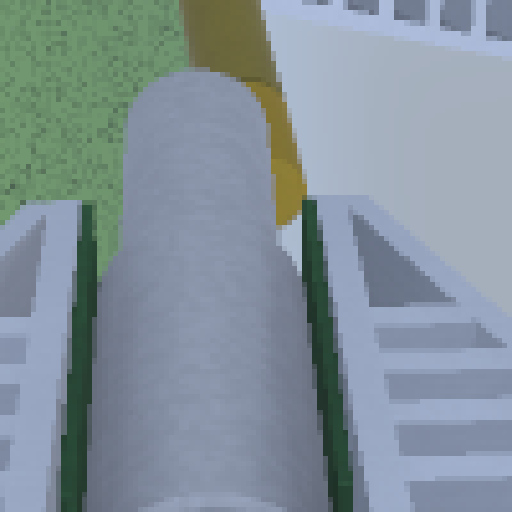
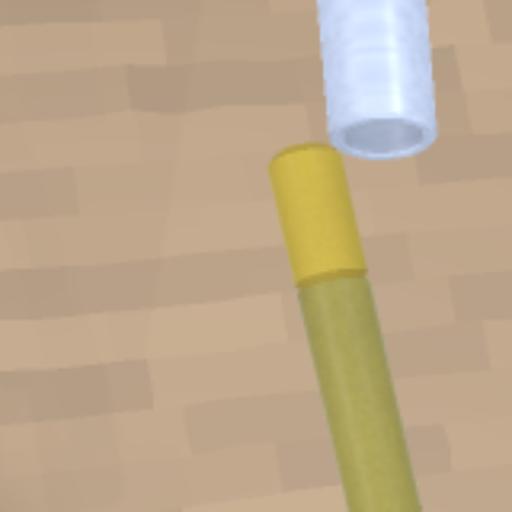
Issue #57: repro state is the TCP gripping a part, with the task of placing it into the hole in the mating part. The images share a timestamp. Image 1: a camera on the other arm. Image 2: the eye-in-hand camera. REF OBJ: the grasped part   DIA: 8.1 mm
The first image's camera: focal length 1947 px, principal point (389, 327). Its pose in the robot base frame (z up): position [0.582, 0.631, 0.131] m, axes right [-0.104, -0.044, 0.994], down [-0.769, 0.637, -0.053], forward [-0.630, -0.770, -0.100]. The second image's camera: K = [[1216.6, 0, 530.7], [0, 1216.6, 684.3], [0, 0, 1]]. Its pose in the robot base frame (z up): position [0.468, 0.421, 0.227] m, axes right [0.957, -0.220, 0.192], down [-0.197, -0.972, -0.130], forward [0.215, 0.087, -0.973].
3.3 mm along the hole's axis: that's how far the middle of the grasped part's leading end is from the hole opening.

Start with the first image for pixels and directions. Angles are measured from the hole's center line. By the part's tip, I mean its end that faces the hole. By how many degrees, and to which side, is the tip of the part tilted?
5° to the right
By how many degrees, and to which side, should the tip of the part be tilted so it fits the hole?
5° to the left
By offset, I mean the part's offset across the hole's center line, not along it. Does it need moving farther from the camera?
No.
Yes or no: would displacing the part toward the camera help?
Yes
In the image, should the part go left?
Yes
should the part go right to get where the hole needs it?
no
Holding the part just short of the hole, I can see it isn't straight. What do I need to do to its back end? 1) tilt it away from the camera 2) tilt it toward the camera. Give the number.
1
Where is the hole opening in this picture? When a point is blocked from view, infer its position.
(196, 132)
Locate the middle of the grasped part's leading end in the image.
(264, 202)
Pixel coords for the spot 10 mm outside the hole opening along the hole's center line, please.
(195, 81)
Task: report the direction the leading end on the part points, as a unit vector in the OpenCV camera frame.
[0.18, 0.64, -0.75]
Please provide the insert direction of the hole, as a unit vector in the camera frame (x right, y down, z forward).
[0.10, 0.53, -0.84]
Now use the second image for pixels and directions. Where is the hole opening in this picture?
(383, 139)
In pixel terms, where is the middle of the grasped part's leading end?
(302, 152)
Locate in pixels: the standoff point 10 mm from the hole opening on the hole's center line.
(391, 230)
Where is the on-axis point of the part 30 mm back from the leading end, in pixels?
(367, 433)
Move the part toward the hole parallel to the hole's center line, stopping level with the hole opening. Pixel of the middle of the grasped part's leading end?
(299, 121)
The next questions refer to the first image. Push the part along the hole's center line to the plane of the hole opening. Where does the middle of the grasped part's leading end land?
(265, 221)
